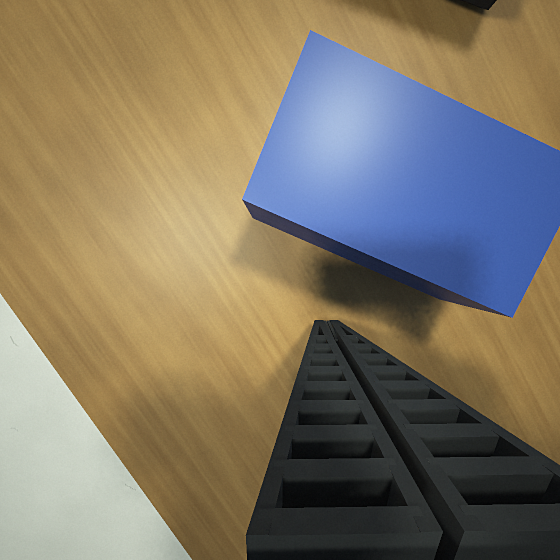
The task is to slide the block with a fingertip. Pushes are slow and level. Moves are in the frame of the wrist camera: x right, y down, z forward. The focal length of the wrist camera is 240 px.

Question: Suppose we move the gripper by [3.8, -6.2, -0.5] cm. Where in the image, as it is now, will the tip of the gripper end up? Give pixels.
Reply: [404, 207]

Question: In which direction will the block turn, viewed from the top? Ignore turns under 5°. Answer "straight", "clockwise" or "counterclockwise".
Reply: counterclockwise
